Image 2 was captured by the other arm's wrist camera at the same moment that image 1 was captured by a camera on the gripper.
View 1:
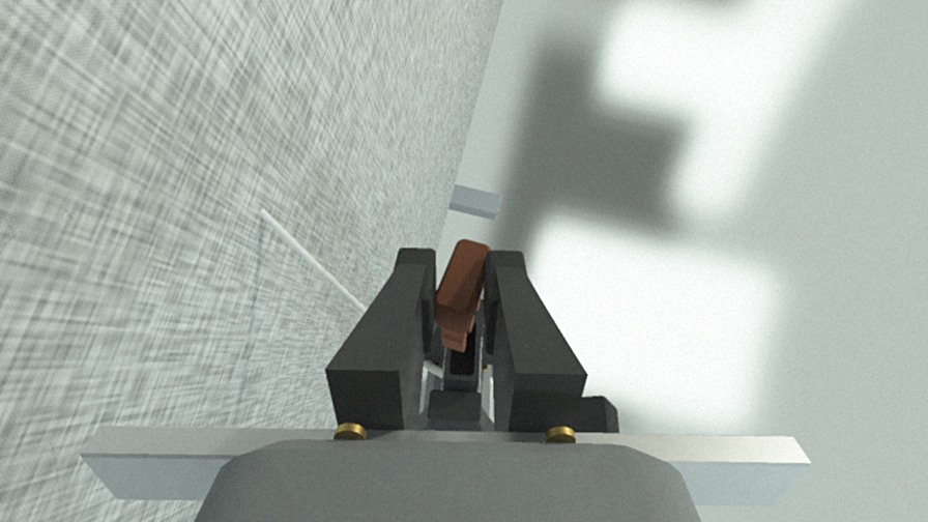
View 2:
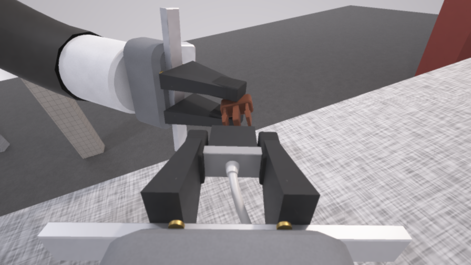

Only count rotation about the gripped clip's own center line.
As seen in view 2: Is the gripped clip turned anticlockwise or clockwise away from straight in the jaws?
Anticlockwise

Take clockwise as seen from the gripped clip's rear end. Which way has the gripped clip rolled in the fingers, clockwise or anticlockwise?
Clockwise

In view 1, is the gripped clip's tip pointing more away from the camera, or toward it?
Away

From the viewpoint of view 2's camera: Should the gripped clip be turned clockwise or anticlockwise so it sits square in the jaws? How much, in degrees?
17 degrees clockwise
